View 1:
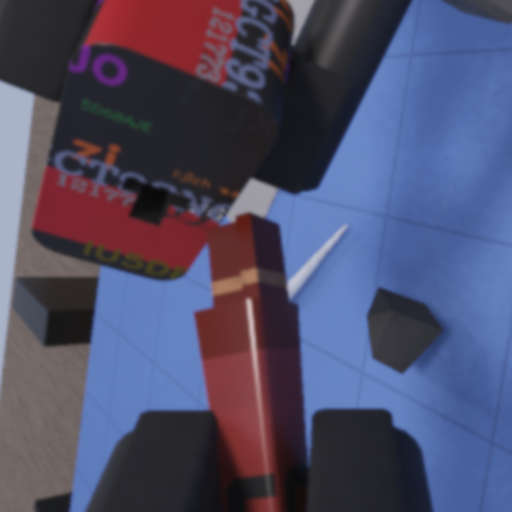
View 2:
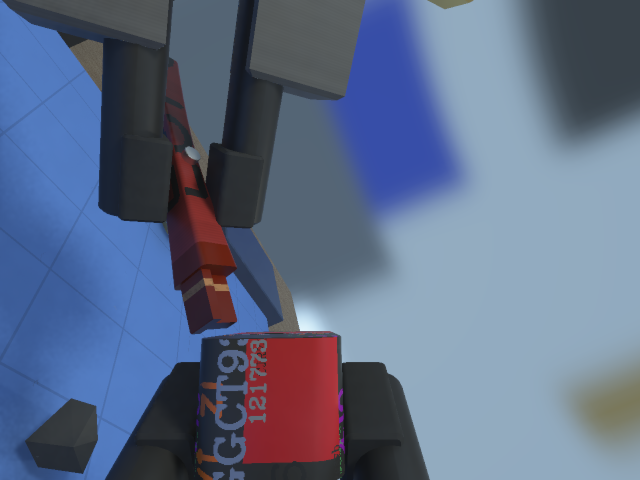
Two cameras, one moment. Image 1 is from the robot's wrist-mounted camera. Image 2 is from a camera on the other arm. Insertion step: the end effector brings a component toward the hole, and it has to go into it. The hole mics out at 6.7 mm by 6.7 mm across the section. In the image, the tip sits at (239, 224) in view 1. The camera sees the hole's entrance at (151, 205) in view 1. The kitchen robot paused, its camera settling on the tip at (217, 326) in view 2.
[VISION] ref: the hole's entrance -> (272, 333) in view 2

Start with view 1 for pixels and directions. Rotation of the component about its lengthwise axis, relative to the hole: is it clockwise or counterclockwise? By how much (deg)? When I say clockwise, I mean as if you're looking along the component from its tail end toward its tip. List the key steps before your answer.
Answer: Across its tip, its midline runs from (213, 231) to (265, 217)
Matched to the hole, that would run from (229, 233) to (250, 214)
So it's rolled about 38° clockwise
Answer: Clockwise, 38°

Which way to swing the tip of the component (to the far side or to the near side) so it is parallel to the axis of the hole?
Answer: Far side
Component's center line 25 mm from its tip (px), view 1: (266, 480)
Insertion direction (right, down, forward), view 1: [0.04, -0.79, 0.61]
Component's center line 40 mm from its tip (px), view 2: (174, 148)
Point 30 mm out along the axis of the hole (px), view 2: (275, 174)
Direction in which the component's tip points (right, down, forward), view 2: [0.35, 0.84, -0.41]
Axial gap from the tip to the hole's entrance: 1.4 mm
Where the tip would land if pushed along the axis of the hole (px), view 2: (217, 334)
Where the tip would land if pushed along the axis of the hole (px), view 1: (241, 213)

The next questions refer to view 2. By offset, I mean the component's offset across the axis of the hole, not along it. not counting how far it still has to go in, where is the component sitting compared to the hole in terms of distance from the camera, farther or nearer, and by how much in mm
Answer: nearer, 2.1 mm

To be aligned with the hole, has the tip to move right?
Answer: Yes

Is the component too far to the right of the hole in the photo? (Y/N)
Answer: N
